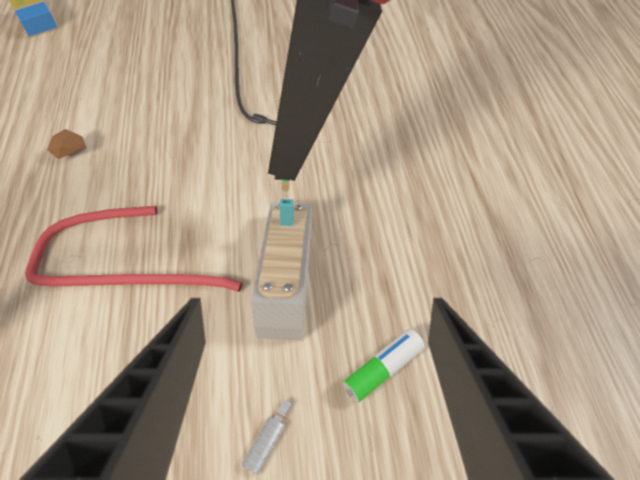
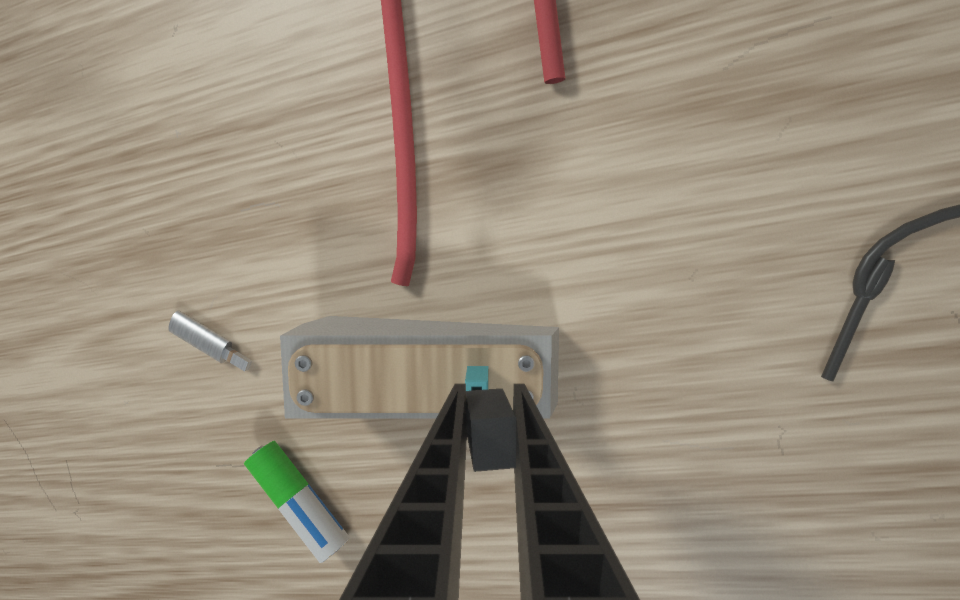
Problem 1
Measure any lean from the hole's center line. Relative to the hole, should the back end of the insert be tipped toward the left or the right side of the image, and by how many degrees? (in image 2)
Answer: Toward the left side, 6.2 degrees

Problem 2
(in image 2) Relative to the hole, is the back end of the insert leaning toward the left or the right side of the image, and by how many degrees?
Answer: Toward the right side, 6.2 degrees

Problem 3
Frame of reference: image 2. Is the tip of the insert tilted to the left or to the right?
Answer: The tip is tilted to the left.

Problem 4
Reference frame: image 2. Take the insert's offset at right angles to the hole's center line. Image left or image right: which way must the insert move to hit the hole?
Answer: Image left

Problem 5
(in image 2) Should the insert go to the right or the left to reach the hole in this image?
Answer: The left

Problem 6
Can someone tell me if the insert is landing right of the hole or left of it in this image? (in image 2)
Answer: It's landing right of it.
